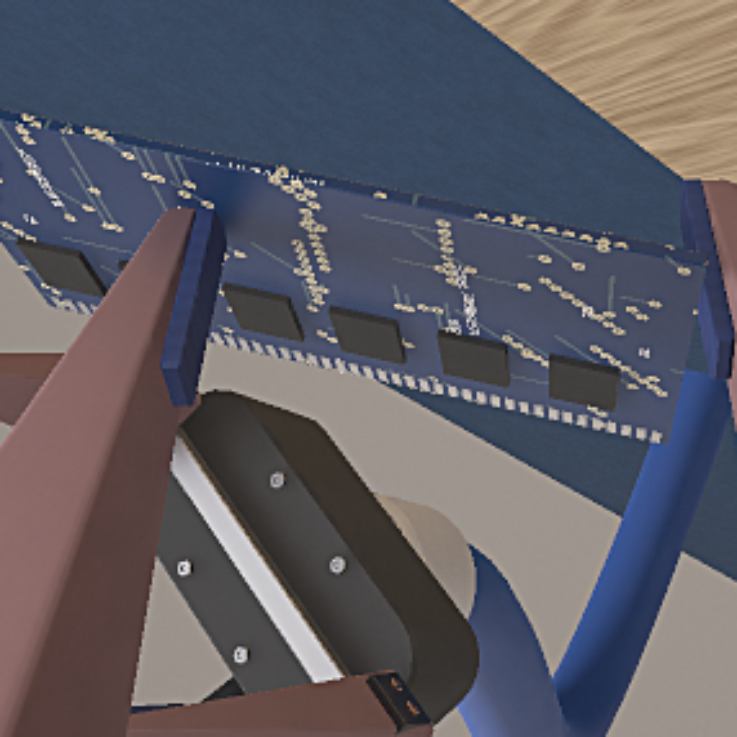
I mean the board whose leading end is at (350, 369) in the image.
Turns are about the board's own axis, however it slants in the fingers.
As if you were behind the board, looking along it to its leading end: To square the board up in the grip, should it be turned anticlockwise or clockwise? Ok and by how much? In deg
anticlockwise, 17°
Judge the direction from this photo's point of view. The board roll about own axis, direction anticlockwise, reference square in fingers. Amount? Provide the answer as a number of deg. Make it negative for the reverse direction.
-17
